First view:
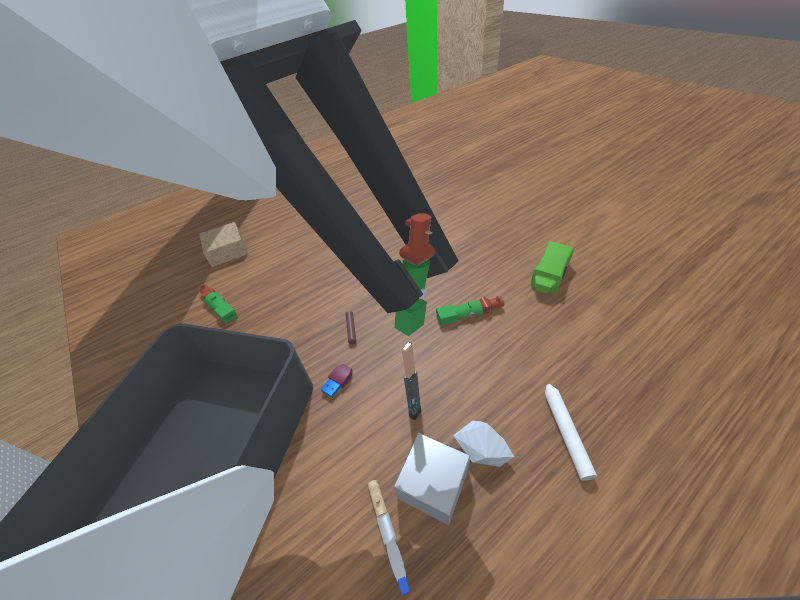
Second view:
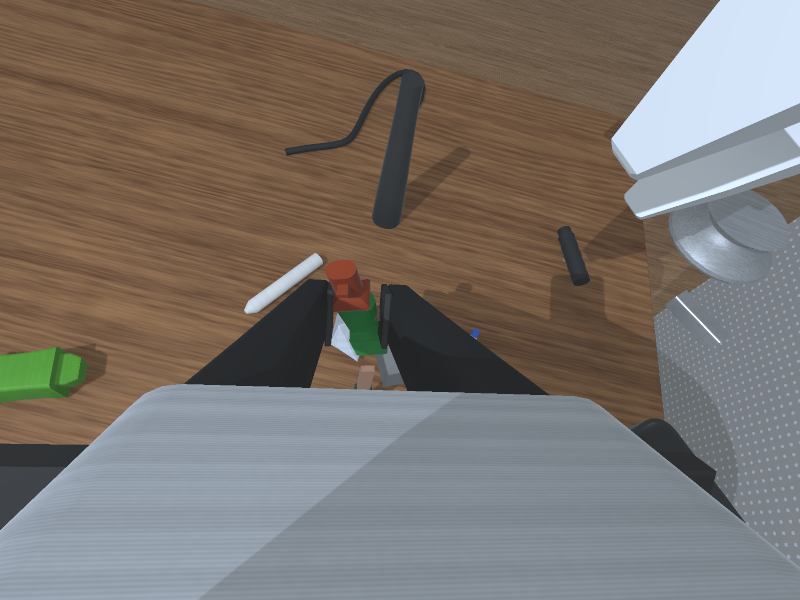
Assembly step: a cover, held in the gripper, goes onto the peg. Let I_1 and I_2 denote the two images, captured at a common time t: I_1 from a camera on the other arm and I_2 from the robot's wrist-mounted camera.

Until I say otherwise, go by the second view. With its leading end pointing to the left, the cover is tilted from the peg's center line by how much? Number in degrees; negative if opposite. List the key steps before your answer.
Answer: Leading end at (371, 344)
50 mm back along its center line: (349, 291)
If it were straight, that would be at (385, 289)
The difference has a component of 33.9 px to the left
At about 2.8 px/mm, that's 33.9 / 2.8 = 12.1 mm
Its top leans asin(12.1 / 50) = 14° that way, so its leading end points to the right
Answer: -14
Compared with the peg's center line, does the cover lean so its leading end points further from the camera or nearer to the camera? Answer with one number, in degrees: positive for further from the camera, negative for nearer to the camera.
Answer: 4
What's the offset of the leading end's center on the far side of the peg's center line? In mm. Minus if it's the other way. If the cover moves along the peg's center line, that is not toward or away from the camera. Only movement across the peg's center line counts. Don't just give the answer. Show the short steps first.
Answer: The second view: leading end at (371, 344), peg at (368, 367)
The first view: leading end at (409, 326), peg at (406, 346)
Let g be the gap along the axis, d the offset away from the second view's camera, and s the offset to the right in the second view
s ≈ -0.9 mm
In the second view it looks 10.7 mm out along the axis: 0.35 g + 0.94 d + 0.01 s = 10.7
In the first view it looks 10.6 mm out along the axis: 0.59 g - 0.68 d - 0.44 s = 10.6
Solving: g = 21.3 mm, d = 3.5 mm
Answer: 3.5
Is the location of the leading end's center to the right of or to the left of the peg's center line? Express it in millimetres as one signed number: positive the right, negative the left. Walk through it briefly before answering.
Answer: Leading end at (371, 344), peg at (368, 367)
Gap along the axis ≈ 21.5 mm
Pushed straight on, it lands at (367, 361)
Its miss has a component of 1.8 px to the left
Scale that way ≈ 2.01 px/mm
Offset = 1.8 / 2.01 = 0.9 mm
Answer: -0.9
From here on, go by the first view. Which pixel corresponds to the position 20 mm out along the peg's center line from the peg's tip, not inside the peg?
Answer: (404, 325)
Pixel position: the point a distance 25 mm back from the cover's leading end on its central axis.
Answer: (413, 289)
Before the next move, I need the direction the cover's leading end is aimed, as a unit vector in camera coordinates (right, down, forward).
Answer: [-0.07, 0.81, 0.58]
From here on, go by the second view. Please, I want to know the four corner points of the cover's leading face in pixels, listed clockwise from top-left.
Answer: (357, 334), (387, 332), (387, 354), (356, 355)
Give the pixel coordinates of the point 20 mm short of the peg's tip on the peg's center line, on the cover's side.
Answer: (371, 352)
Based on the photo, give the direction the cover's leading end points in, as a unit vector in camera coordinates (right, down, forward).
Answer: [0.10, 0.47, 0.88]
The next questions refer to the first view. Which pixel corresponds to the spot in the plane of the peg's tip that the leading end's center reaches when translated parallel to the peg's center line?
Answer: (411, 348)
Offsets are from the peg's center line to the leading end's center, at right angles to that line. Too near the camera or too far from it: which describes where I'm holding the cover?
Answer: Too near the camera.
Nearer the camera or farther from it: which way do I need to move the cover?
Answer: Farther from it.
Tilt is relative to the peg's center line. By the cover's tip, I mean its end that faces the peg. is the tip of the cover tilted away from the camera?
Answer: no
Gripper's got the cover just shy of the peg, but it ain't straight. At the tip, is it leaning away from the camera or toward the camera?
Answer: Toward
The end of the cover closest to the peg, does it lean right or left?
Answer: It leans left.
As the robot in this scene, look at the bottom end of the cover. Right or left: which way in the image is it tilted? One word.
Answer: left
